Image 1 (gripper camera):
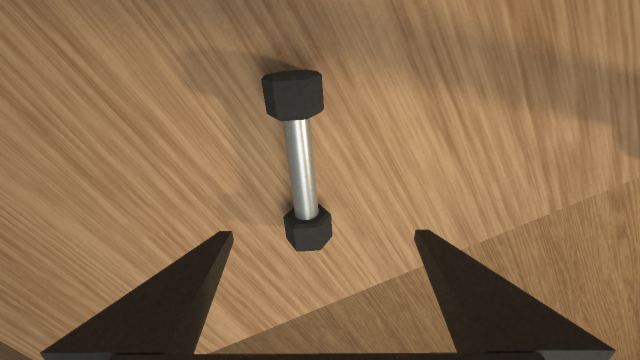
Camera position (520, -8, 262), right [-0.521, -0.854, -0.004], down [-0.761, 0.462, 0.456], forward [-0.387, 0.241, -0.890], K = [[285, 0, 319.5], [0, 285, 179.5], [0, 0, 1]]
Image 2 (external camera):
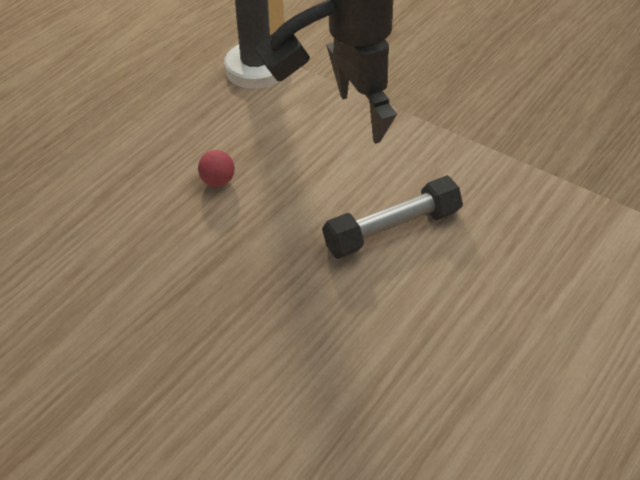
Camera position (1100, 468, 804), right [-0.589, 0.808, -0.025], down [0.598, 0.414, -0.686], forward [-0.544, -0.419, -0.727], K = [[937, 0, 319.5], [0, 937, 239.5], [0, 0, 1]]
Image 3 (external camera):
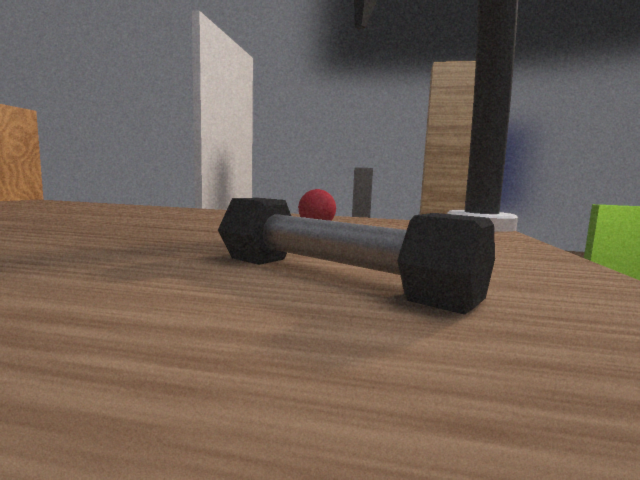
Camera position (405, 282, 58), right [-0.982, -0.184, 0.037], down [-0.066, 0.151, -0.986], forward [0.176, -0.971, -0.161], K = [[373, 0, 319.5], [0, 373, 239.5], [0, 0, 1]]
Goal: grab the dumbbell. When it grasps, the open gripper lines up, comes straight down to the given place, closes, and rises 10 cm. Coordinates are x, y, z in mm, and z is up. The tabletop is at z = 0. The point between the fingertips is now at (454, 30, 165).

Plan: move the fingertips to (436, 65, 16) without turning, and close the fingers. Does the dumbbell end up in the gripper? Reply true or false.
true

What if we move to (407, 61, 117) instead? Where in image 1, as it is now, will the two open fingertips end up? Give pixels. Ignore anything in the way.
(262, 257) and (378, 256)

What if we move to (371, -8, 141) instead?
(388, 280) and (521, 279)

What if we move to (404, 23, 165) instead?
(310, 300) and (468, 299)

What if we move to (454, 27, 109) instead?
(263, 174) and (393, 173)

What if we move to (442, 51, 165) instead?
(214, 272) and (382, 271)

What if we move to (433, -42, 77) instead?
(374, 129) and (490, 128)

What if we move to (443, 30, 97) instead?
(273, 182) and (391, 180)

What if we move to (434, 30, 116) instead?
(276, 208) and (404, 207)
